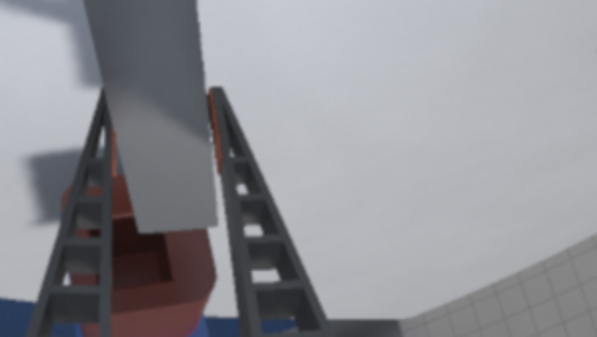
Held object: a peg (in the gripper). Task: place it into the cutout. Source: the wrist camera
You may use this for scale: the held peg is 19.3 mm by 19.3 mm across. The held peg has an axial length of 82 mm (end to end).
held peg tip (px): (177,197)
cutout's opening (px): (129,250)
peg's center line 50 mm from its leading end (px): (155,59)
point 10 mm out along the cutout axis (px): (130,239)
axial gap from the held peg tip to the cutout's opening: 37.5 mm
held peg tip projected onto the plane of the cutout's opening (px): (169,244)
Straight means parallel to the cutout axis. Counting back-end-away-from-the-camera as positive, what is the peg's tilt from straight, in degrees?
11 degrees
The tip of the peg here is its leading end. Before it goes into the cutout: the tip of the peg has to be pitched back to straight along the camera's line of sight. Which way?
Away from the lens
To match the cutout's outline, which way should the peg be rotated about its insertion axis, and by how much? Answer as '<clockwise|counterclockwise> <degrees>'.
counterclockwise 9
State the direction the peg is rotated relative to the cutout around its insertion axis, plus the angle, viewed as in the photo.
clockwise, 9°
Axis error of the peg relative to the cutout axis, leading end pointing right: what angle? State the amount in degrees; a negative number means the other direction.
10
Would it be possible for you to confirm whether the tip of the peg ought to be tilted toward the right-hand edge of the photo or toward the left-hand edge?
It ought to be tilted toward the left-hand edge.
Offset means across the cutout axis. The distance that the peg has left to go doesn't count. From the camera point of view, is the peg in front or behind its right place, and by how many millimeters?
Behind, 3.0 mm
